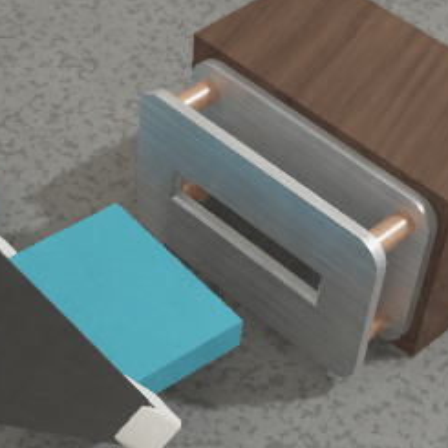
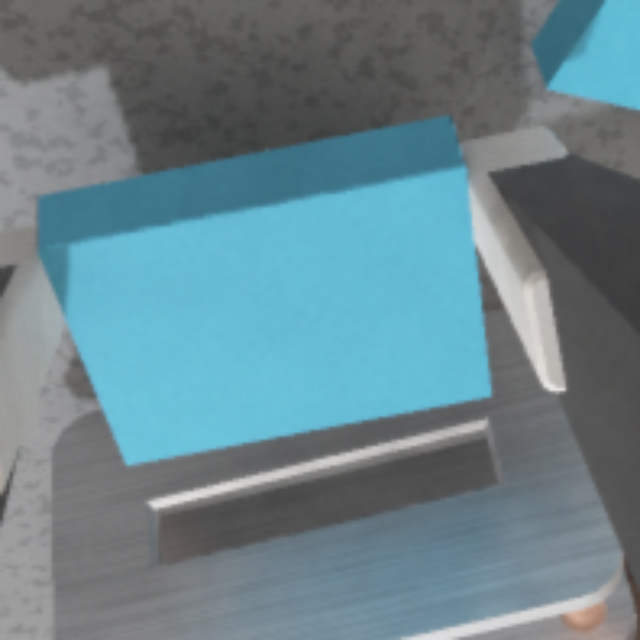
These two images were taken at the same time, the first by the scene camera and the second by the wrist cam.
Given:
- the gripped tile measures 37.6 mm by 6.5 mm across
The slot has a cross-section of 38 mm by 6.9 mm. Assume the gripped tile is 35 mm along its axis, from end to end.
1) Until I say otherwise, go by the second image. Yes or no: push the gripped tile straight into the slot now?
No. Tilt the gripped tile's tail end 5.3° to the left, pivoting on its leading end. Move the gripped tile 2.3 mm to the left. Then guide it straight in.
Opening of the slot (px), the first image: (242, 235)
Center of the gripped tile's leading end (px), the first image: (177, 271)
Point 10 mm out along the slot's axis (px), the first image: (205, 260)
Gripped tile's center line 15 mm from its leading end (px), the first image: (112, 306)
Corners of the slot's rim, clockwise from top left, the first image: (174, 171), (318, 276), (313, 302), (173, 197)
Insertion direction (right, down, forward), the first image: [0.72, -0.53, 0.44]
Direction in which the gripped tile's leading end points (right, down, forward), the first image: [0.79, -0.47, 0.40]
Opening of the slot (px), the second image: (320, 493)
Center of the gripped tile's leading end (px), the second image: (304, 405)
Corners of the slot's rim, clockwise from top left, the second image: (152, 505), (483, 425), (497, 480), (156, 561)
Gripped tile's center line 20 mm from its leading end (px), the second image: (273, 286)
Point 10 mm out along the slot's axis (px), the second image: (298, 445)
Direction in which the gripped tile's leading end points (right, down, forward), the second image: [0.16, 0.71, 0.68]
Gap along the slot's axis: 15.4 mm
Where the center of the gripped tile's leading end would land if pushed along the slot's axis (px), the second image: (338, 480)
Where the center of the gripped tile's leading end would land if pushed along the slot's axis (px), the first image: (234, 233)

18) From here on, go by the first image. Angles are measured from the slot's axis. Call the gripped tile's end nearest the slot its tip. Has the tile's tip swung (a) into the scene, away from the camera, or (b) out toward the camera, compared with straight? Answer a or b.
b
